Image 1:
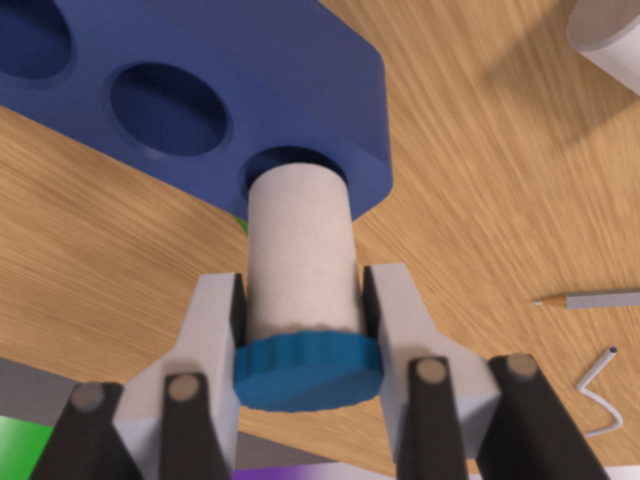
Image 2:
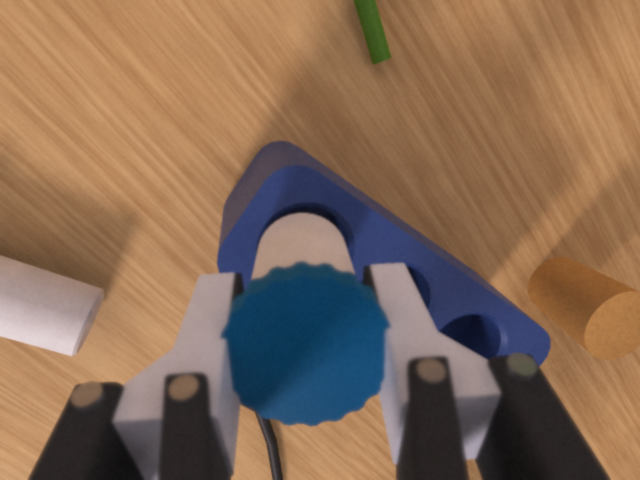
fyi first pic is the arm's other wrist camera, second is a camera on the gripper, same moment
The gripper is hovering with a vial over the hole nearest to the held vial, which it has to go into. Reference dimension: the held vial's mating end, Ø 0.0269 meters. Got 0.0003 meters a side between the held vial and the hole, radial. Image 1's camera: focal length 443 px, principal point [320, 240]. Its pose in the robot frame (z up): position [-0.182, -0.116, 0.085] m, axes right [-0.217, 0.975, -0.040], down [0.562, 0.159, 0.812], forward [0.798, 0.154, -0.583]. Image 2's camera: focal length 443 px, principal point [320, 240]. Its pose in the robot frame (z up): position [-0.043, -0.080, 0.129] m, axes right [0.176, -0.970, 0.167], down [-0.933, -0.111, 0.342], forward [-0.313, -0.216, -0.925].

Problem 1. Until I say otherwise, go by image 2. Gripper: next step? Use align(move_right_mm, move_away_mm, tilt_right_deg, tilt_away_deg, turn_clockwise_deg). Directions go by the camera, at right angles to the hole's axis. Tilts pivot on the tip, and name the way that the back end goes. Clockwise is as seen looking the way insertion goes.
align(1.7, 0.4, 6, 3, 0)
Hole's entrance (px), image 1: [293, 187]
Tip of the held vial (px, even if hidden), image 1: [298, 195]
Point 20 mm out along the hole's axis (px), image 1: [287, 246]
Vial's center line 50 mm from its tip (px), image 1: [308, 376]
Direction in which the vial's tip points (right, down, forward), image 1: [-0.07, -0.82, 0.57]
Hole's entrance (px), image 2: [306, 250]
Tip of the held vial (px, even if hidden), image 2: [302, 254]
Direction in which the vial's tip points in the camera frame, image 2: [-0.06, -0.33, 0.94]
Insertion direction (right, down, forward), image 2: [-0.17, -0.34, 0.92]
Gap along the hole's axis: 3 mm
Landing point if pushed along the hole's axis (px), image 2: [301, 251]
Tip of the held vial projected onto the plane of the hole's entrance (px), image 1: [299, 187]
